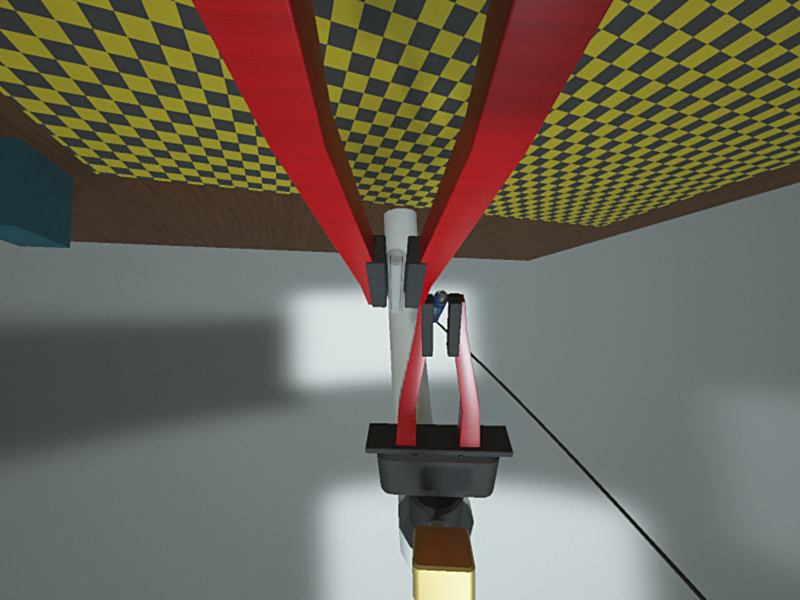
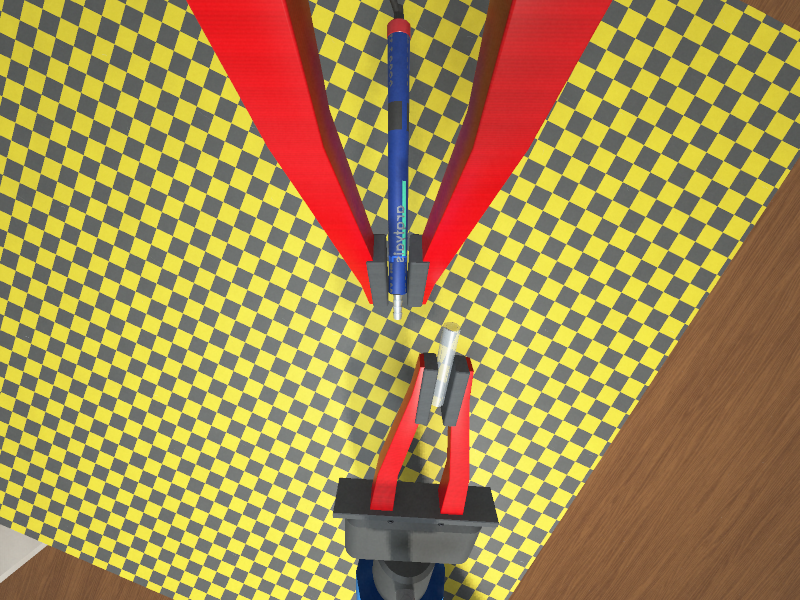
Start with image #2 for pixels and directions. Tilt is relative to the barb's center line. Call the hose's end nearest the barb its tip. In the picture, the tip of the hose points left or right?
right

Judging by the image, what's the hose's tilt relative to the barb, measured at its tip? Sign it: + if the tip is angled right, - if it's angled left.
6°

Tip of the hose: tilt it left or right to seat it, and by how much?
Left by 6°

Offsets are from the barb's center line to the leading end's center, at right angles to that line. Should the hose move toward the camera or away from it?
away

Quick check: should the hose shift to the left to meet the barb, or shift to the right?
It should shift to the left.

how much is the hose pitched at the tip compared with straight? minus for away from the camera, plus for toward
+15°

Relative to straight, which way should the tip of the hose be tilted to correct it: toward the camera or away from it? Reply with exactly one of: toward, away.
away
